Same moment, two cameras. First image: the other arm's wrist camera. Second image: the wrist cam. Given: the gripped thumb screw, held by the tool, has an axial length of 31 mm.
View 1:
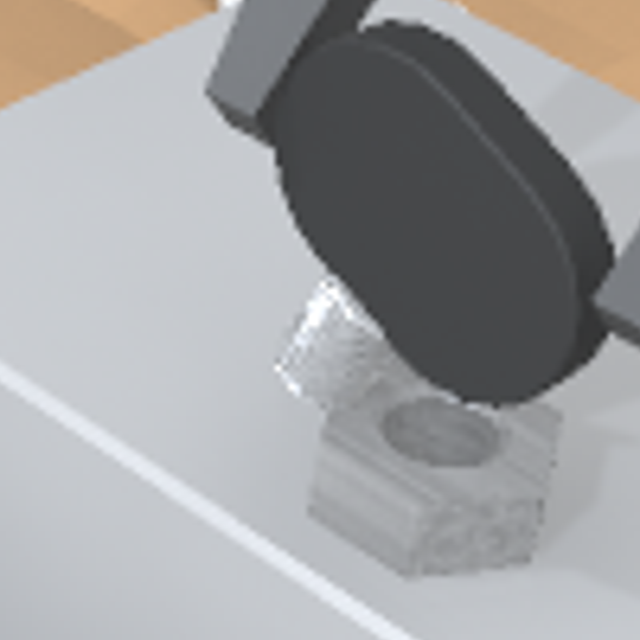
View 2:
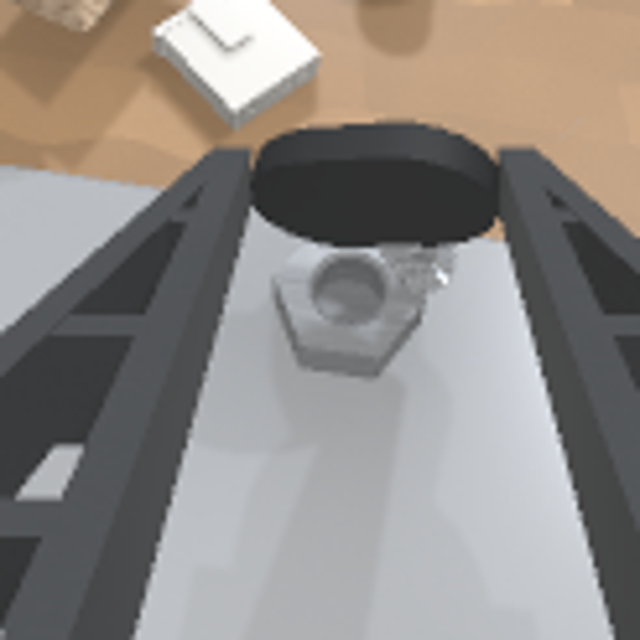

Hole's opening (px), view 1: (442, 425)
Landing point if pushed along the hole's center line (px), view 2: (426, 272)
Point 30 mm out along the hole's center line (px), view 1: (506, 89)
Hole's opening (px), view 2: (350, 287)
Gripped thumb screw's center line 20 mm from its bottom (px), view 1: (436, 219)
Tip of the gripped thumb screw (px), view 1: (320, 369)
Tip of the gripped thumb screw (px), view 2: (427, 267)
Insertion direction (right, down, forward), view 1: [-0.06, 0.79, 0.61]

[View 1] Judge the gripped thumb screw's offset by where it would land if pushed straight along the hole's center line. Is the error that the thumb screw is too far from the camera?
Yes

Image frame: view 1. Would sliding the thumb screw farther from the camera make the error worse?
Yes
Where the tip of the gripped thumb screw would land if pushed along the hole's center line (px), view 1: (317, 386)

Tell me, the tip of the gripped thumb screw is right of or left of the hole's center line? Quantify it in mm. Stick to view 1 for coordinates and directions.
10 mm left

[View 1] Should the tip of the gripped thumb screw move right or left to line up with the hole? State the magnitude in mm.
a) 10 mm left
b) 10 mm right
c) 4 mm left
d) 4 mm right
b
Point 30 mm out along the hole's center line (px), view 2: (366, 173)

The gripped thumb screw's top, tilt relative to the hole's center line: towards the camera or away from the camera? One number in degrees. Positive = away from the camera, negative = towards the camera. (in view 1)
-14.3

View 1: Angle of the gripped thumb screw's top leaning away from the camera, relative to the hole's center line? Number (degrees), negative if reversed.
-14.3
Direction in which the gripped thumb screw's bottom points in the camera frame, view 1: [-0.34, 0.52, 0.78]

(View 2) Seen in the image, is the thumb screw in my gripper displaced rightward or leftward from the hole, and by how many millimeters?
Rightward, 9 mm
